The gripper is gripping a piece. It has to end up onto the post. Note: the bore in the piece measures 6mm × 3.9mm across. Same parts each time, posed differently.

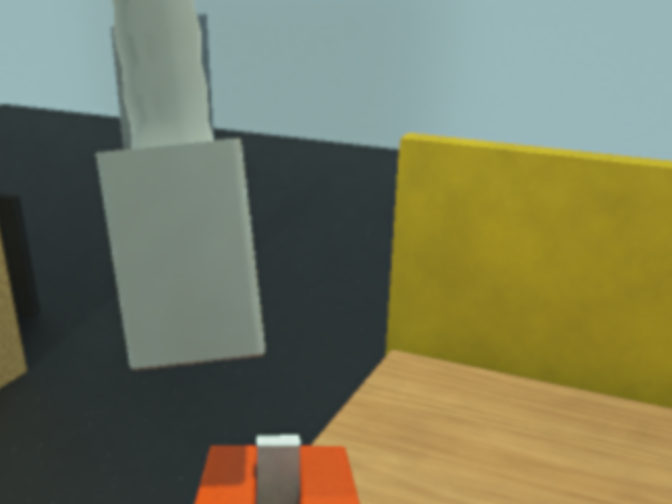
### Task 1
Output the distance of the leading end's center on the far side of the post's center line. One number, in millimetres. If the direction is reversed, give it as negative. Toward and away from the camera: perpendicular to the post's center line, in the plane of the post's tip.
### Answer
+1.9

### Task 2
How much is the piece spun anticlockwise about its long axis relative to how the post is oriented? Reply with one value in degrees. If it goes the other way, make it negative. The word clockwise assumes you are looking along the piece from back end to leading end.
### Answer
0

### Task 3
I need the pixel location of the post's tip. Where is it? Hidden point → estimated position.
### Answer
(278, 440)

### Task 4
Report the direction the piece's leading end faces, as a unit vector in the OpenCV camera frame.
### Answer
[0.10, 0.96, 0.25]

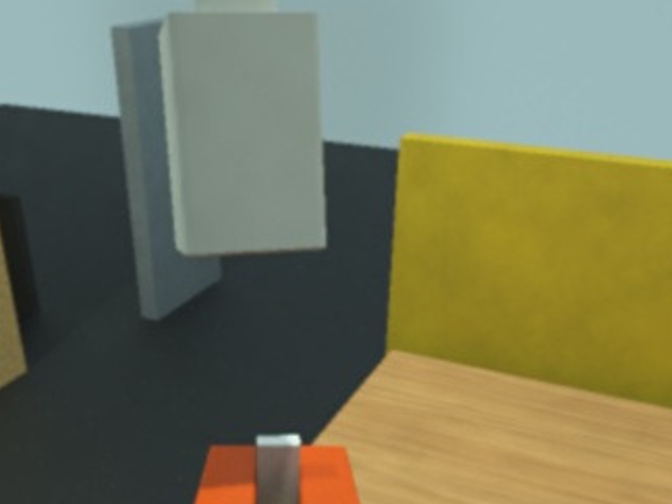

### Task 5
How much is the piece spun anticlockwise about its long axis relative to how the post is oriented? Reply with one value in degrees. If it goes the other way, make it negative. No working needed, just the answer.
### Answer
+10

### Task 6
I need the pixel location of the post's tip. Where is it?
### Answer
(278, 440)

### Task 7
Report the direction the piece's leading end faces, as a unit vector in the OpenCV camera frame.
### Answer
[0.04, 0.96, 0.27]

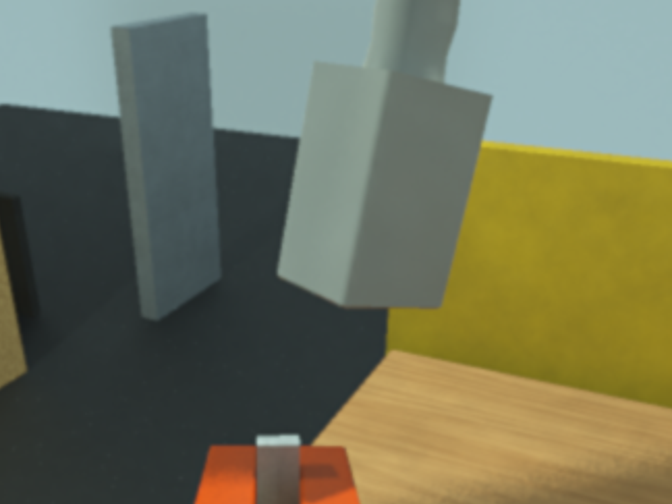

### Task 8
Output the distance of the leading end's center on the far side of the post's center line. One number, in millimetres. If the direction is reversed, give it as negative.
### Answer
+0.6

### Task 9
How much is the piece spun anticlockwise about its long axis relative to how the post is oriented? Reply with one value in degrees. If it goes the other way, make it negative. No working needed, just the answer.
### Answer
+33

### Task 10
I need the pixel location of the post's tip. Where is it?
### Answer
(278, 440)

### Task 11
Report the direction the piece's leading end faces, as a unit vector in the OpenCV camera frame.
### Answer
[-0.18, 0.92, 0.35]

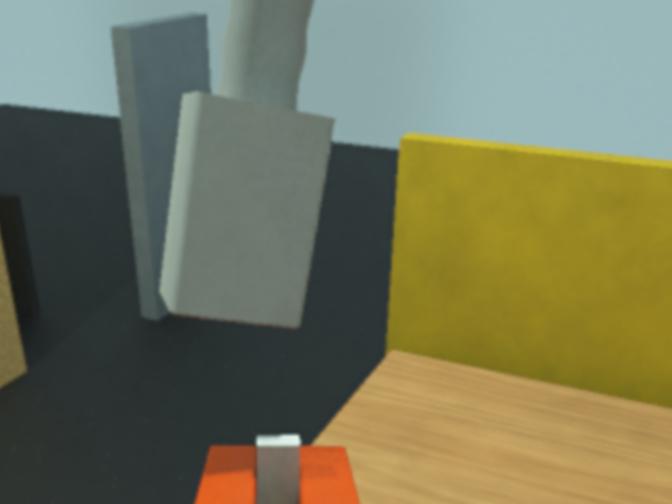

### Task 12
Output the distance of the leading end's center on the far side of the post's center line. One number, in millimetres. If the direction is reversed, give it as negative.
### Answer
+3.9

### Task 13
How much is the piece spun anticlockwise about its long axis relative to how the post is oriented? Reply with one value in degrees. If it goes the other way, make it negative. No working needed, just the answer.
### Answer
+11

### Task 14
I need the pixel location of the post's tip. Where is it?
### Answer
(278, 440)

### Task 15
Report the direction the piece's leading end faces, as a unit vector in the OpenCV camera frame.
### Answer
[-0.17, 0.94, 0.30]

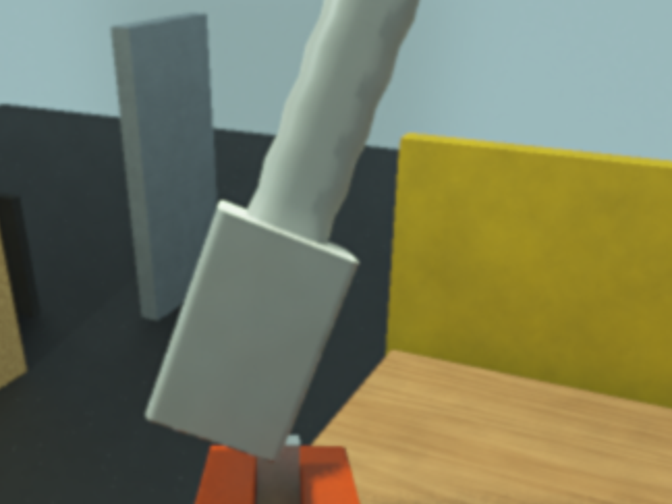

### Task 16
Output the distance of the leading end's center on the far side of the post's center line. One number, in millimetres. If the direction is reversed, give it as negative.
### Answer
-4.9

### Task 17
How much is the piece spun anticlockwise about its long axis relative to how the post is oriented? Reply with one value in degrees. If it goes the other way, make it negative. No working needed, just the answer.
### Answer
+1

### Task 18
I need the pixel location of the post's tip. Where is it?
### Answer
(278, 440)

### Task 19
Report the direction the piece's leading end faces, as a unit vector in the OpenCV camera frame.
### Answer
[-0.36, 0.89, 0.26]
